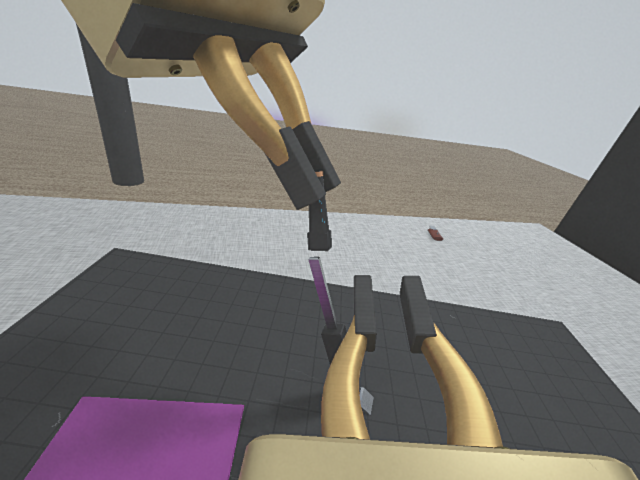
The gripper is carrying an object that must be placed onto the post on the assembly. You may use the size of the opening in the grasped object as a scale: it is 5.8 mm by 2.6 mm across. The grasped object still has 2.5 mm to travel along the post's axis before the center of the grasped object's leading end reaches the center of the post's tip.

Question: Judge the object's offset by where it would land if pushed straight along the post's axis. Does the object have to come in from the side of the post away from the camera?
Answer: Yes

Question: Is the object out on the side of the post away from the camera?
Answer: Yes

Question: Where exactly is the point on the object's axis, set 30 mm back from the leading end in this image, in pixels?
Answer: (316, 185)

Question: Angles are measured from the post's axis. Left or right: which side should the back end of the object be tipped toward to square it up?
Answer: Left

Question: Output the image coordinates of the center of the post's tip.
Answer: (313, 257)

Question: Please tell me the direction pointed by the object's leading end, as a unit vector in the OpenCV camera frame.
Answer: [0.06, 0.97, 0.24]

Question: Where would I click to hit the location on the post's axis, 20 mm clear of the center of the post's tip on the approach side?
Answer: (303, 219)

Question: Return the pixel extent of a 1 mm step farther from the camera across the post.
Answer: 1.0

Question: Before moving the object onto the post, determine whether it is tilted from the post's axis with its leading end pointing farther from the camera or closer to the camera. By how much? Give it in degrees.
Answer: closer, 9.5°

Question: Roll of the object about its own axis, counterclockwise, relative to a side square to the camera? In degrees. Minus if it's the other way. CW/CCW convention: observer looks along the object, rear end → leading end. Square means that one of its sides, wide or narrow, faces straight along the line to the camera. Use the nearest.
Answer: -19.6

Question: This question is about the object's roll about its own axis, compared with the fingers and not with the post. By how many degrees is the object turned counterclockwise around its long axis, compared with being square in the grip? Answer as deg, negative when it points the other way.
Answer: +10.2

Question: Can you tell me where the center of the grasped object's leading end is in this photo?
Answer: (320, 249)

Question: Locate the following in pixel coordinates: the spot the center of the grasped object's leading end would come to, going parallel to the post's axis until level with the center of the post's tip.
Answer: (321, 253)
